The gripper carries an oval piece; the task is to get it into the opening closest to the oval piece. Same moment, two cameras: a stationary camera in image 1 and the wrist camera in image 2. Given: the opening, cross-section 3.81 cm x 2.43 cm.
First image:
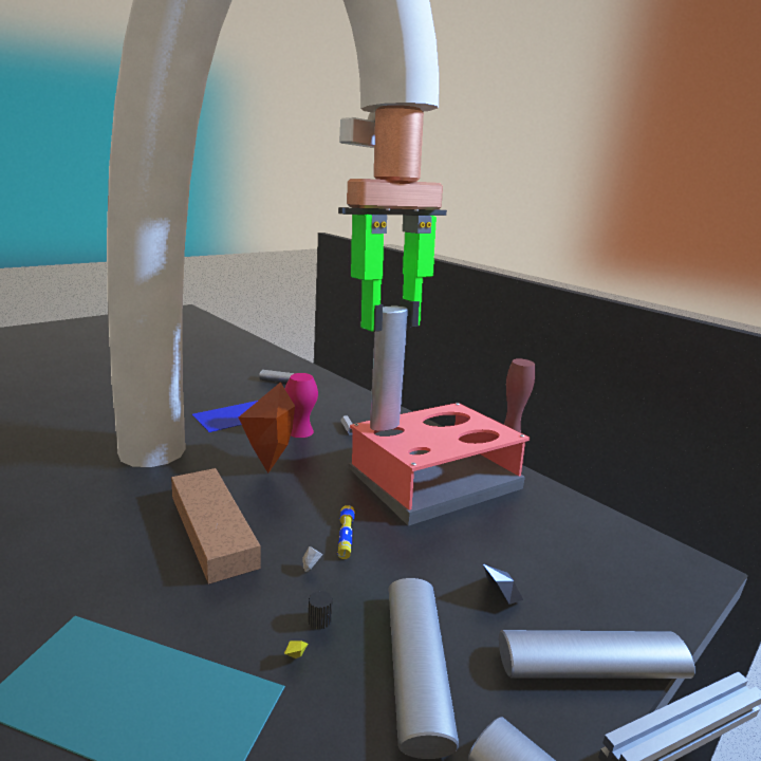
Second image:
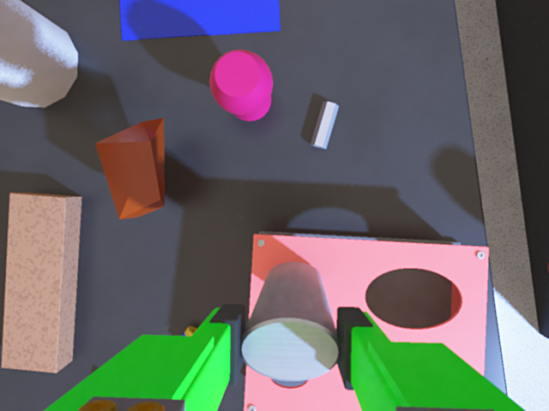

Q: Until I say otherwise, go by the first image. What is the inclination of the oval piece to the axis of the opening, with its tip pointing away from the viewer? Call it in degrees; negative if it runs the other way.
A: +3.1

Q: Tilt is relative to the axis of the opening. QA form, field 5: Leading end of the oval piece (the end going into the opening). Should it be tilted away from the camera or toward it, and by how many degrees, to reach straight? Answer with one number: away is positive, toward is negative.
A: -3.1°

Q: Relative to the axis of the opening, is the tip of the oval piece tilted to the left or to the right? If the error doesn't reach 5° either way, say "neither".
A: neither

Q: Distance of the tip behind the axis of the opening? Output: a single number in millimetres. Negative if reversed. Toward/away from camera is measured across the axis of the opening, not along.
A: +8

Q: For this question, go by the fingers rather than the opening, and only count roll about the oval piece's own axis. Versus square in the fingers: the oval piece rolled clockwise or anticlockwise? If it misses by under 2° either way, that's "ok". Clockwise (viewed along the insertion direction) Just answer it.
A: ok

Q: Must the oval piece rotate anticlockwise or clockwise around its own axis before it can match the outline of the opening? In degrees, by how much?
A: clockwise, 2.2°
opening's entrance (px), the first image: (389, 431)
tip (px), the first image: (384, 426)
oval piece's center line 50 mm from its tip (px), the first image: (387, 384)
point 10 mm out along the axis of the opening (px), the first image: (389, 423)
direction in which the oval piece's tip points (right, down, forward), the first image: [-0.05, 0.93, 0.36]
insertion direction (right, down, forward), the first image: [-0.03, 0.95, 0.31]
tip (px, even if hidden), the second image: (294, 278)
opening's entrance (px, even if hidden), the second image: (293, 291)
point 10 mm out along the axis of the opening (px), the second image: (293, 293)
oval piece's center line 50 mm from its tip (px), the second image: (293, 295)
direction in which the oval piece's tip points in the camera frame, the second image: [0.06, -0.02, 1.00]
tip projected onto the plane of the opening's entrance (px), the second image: (294, 277)
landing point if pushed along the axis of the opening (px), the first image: (384, 428)
